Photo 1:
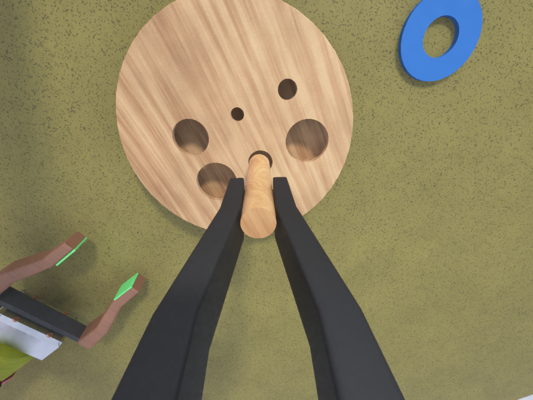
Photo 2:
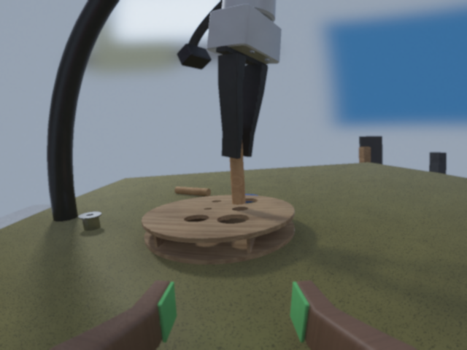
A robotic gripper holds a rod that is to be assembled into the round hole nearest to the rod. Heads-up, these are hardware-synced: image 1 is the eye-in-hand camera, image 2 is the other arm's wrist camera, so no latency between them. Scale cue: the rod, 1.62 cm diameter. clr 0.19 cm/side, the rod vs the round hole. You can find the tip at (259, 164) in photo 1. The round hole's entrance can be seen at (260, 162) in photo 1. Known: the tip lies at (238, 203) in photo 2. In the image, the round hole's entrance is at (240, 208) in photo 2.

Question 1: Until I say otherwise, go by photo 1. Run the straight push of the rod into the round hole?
Yes. It's lined up and straight, so push it straight in.

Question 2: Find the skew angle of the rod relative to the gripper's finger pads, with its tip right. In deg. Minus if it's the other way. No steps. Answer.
0
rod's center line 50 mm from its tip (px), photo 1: (258, 188)
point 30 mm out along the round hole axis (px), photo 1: (260, 174)
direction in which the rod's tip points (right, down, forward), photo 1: [-0.02, -0.44, 0.90]
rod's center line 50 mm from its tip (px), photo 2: (236, 161)
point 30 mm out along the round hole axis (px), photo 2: (238, 184)
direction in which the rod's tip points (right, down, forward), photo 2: [0.06, 0.99, 0.12]
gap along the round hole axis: 7.1 mm
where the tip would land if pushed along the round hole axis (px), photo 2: (239, 208)
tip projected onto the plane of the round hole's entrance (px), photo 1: (259, 161)

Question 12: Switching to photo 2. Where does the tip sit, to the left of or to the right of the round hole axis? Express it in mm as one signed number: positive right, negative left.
-1.1
